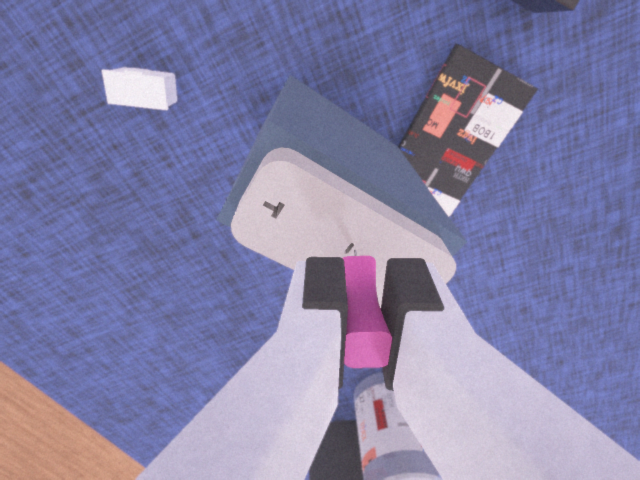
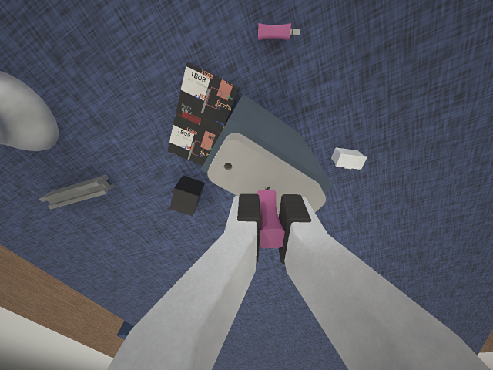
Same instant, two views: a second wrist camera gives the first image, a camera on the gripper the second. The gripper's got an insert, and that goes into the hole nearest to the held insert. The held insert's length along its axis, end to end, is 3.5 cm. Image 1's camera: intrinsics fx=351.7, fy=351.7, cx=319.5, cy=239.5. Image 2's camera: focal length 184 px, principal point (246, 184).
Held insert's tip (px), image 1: (355, 254)
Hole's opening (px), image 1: (349, 248)
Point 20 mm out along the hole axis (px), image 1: (357, 293)
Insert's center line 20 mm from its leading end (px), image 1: (361, 301)
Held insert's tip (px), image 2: (265, 189)
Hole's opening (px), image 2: (267, 189)
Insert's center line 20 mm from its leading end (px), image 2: (268, 213)
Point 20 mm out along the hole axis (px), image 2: (269, 213)
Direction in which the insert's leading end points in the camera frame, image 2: [0.01, -0.53, 0.85]
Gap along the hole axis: 2 mm
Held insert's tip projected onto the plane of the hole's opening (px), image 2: (264, 187)
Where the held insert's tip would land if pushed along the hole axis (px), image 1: (354, 251)
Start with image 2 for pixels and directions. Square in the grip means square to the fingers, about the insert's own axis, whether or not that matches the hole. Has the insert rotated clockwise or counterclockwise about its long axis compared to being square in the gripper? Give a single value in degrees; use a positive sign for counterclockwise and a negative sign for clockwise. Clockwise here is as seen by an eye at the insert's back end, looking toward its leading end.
3
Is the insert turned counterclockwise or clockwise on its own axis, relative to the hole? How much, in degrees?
35° counterclockwise
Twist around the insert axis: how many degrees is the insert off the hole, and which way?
35°, counterclockwise
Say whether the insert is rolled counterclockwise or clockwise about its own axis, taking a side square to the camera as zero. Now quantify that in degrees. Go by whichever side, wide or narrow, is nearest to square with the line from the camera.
Unclear from this view: probably between 26° clockwise and 18° counterclockwise. I'd look again from closer, or from another side.
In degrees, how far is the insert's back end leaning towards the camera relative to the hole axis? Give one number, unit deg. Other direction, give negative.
0
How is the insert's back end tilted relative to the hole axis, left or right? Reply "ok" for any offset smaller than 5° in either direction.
ok
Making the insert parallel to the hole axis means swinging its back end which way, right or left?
Left
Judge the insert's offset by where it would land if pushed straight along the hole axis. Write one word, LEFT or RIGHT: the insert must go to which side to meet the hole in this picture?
RIGHT
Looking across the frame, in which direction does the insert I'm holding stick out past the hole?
To the left.
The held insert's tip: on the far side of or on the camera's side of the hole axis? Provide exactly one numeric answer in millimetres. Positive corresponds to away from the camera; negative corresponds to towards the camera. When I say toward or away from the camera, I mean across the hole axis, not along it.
-1
